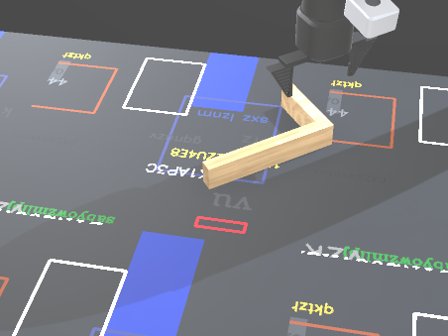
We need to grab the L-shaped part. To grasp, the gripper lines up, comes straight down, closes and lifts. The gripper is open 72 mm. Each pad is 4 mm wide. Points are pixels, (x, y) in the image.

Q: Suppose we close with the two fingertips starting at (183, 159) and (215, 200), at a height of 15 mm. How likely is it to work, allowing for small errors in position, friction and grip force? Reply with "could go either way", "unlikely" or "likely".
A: unlikely
